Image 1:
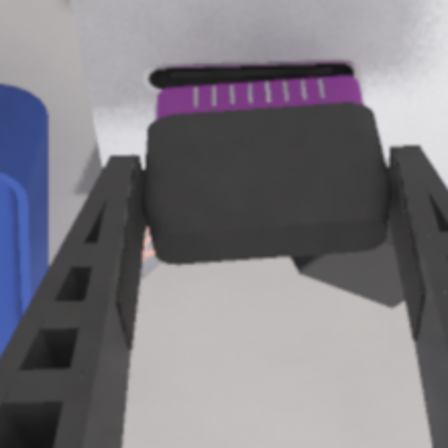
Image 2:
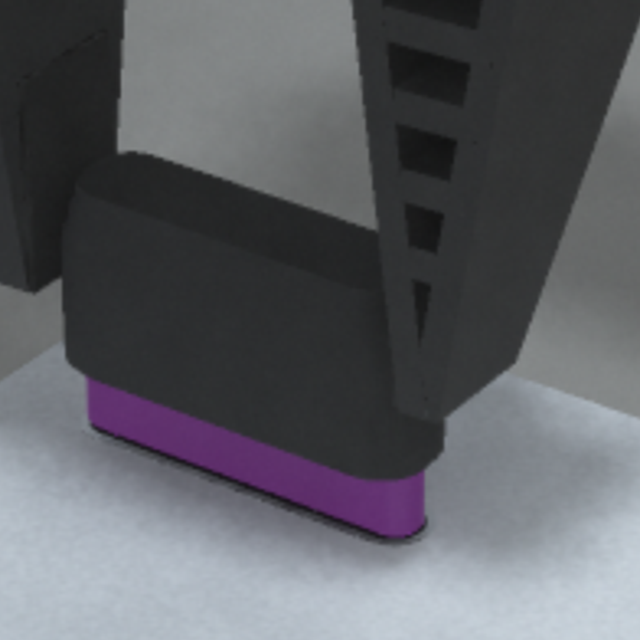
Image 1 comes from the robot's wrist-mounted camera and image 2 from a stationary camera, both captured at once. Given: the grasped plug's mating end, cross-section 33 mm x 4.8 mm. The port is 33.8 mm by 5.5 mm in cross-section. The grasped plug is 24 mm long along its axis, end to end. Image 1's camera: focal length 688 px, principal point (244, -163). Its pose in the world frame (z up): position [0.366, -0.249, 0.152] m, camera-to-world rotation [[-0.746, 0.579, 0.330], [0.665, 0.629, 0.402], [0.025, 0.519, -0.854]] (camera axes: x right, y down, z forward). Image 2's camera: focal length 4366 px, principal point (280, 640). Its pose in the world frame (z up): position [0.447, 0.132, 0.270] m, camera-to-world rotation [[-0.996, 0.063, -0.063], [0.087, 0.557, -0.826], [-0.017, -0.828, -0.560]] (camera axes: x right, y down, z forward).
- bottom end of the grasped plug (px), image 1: (258, 90)
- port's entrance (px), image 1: (251, 76)
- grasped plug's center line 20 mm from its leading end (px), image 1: (268, 213)
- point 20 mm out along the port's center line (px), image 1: (256, 194)
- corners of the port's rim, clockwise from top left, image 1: (148, 67), (354, 62), (351, 84), (151, 90)
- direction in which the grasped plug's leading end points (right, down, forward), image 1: [-0.05, -0.54, 0.84]
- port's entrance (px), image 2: (255, 470)
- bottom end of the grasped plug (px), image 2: (253, 468)
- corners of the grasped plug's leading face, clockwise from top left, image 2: (80, 422), (113, 396), (431, 515), (399, 543)
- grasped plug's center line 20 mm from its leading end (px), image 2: (249, 261)
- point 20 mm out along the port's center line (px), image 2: (250, 260)
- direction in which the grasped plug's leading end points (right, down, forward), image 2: [0.01, 0.81, 0.59]
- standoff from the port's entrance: 1 mm
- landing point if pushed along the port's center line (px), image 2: (253, 483)
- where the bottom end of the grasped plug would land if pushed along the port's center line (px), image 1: (258, 83)
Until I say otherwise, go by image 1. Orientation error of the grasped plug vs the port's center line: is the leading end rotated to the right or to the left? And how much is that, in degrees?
left, 1.4°
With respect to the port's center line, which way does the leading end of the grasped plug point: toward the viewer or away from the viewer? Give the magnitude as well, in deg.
toward, 1.6°
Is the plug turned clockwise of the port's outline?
No.
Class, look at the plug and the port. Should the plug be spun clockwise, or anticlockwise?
clockwise
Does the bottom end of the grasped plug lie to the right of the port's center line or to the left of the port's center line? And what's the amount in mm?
right, 1 mm
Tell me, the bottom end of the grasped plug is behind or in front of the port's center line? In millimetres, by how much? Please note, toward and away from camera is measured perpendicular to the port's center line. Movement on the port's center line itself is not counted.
behind, 2 mm
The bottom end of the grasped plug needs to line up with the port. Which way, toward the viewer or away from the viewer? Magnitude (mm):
toward, 2 mm
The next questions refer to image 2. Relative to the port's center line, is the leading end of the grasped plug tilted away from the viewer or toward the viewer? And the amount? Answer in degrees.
away, 2.1°
